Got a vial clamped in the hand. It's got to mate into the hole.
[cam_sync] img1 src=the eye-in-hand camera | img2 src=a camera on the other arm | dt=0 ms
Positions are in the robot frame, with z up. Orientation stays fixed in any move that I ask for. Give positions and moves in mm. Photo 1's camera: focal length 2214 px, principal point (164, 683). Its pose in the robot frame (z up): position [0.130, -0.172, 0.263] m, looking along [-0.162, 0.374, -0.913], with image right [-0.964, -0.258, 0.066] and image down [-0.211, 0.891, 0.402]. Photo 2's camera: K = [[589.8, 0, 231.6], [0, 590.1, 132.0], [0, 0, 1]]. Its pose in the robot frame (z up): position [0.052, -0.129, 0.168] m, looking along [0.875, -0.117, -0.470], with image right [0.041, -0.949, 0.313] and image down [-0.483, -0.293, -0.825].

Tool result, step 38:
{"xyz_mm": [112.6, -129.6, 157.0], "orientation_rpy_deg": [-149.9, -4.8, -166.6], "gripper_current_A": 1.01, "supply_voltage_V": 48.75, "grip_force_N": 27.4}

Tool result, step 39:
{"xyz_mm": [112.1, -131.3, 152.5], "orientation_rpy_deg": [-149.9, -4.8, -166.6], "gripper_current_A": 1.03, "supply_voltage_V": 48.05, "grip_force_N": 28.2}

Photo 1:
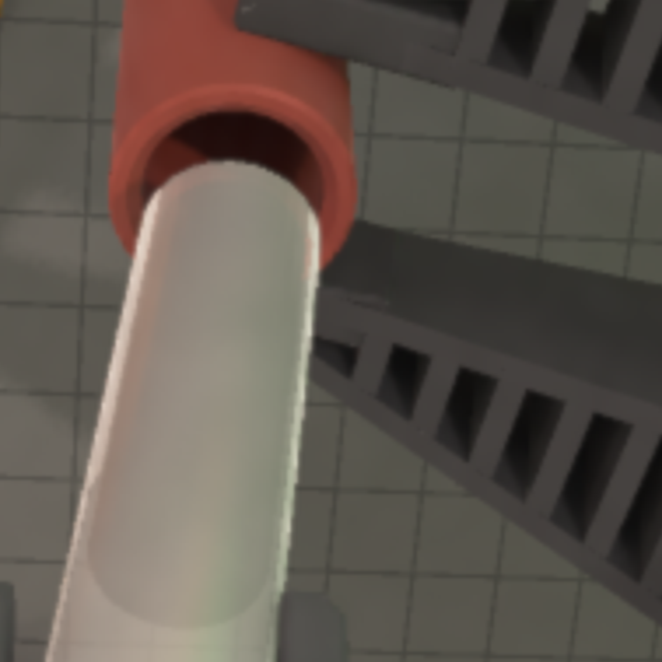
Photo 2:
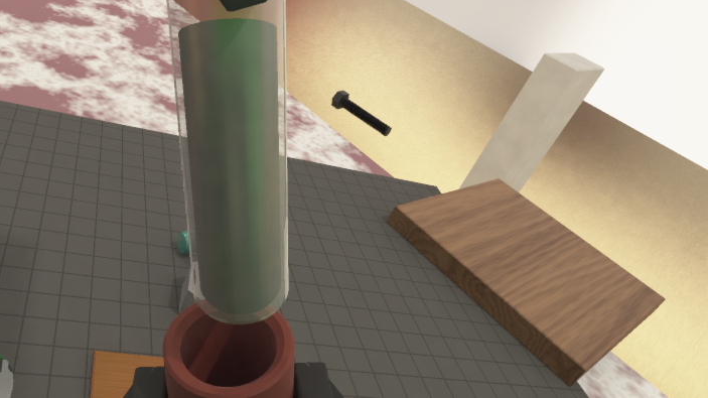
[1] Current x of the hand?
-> 112.1 mm
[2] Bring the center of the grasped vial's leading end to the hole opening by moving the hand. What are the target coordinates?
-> [111.5, -132.2, 144.7]
